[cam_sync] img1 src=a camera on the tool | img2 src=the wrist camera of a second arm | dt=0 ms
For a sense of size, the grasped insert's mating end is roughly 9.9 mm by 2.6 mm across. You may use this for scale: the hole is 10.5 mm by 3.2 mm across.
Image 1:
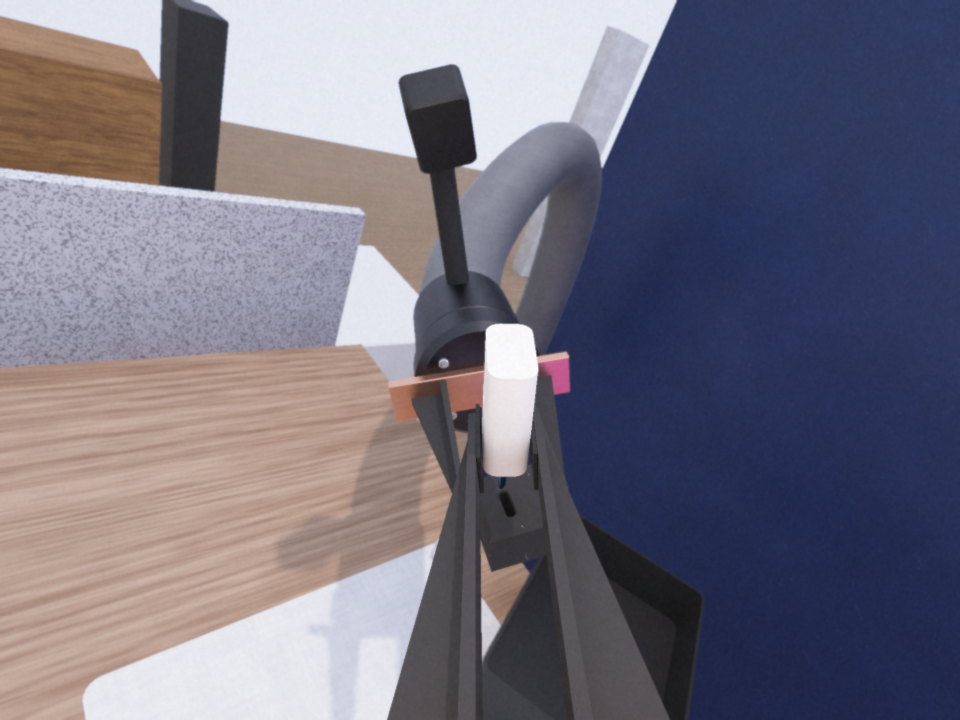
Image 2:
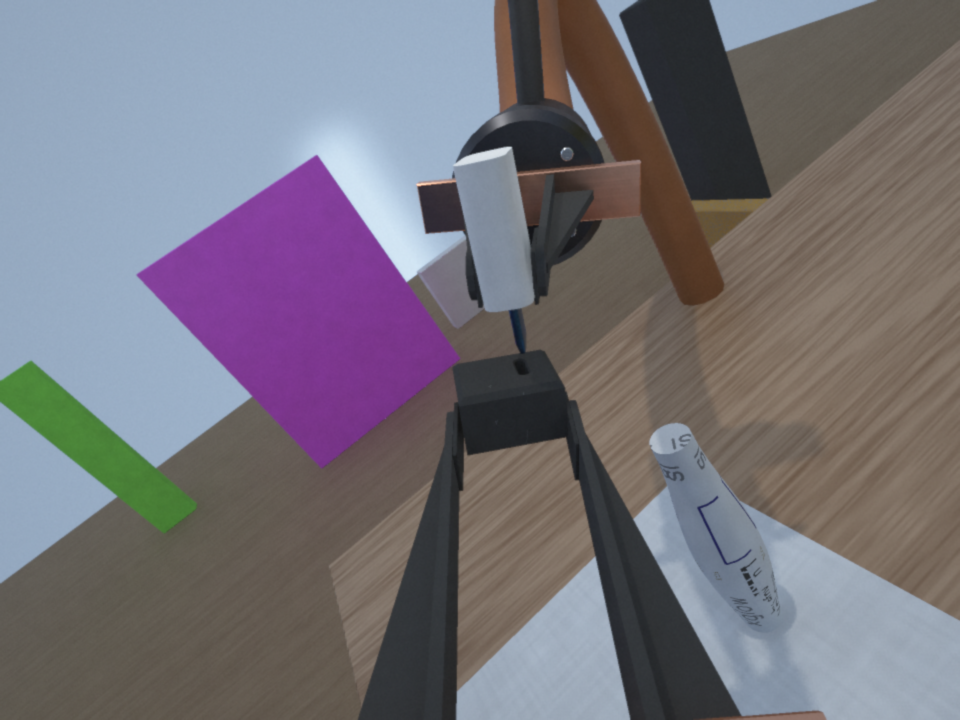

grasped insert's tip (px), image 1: [500, 481]
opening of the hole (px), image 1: [506, 503]
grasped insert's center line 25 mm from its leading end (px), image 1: [505, 427]
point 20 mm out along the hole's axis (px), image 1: [505, 463]
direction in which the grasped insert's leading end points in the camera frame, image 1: [-0.04, 0.79, 0.61]
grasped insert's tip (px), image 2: [523, 349]
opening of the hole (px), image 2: [521, 366]
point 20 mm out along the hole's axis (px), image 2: [514, 305]
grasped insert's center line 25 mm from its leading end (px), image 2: [506, 268]
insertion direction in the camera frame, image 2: [0.12, 0.90, 0.43]
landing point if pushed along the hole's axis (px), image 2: [525, 371]
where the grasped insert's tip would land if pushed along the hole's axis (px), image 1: [501, 495]
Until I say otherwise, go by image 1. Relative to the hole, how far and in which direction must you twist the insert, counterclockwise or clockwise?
Twist it 15° counterclockwise.
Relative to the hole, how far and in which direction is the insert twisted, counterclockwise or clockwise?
It's twisted 15° clockwise.
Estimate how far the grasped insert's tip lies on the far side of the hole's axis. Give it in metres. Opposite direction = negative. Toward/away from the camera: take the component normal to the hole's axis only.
0.0033
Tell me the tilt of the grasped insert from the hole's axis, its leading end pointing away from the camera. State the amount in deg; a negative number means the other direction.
0
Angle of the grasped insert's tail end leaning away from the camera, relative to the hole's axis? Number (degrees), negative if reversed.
0
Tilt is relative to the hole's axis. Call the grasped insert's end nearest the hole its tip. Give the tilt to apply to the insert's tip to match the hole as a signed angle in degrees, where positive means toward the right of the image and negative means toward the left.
+5°
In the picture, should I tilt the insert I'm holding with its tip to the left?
No
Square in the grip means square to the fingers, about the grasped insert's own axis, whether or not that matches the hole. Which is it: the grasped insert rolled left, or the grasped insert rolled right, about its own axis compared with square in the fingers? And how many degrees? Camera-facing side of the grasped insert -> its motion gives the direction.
0 degrees
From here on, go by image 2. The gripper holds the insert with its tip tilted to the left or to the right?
The tip is tilted to the right.
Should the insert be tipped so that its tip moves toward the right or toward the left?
Its tip should move toward the left.
